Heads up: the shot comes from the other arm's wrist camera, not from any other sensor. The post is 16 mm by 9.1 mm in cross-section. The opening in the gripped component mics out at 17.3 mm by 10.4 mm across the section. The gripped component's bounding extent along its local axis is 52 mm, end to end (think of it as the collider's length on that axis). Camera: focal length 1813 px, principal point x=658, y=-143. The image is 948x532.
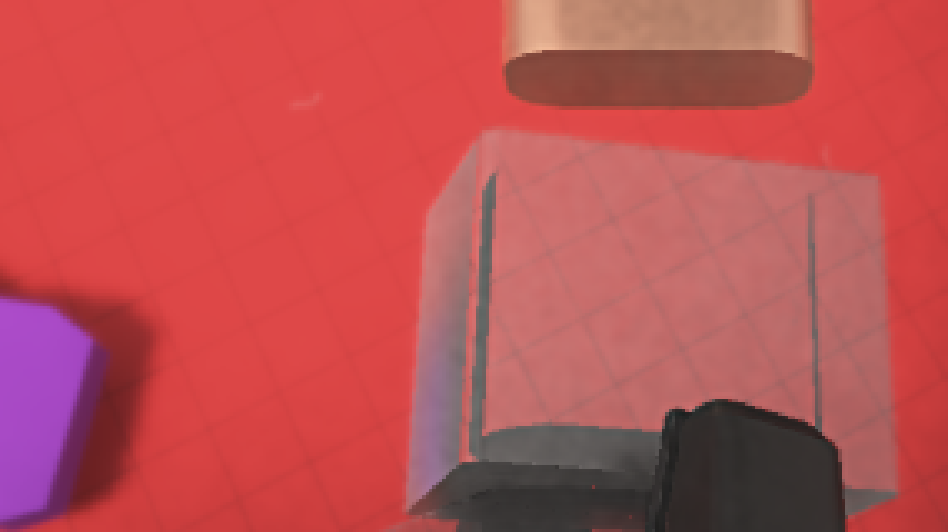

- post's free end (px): x=658, y=80
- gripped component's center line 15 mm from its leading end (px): x=645, y=484
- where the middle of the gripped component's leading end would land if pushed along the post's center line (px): x=648, y=118
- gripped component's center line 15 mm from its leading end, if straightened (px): x=647, y=487
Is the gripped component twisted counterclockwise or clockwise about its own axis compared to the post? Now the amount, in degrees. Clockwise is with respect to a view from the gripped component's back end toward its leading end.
clockwise, 18 deg
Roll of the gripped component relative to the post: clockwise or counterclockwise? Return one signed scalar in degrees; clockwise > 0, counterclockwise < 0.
18
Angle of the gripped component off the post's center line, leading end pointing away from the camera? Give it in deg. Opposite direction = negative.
3
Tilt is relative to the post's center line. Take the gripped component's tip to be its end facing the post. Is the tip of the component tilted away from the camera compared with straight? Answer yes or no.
yes
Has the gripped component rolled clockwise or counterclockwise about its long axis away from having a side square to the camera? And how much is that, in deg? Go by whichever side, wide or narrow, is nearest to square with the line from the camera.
clockwise, 18 deg
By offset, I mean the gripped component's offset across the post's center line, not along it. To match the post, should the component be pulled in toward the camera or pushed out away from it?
Pulled in
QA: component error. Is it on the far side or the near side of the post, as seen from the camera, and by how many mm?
Far side, 6.0 mm
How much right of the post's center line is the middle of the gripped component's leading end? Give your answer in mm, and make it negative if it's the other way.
-0.5
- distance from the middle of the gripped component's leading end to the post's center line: 6.0 mm
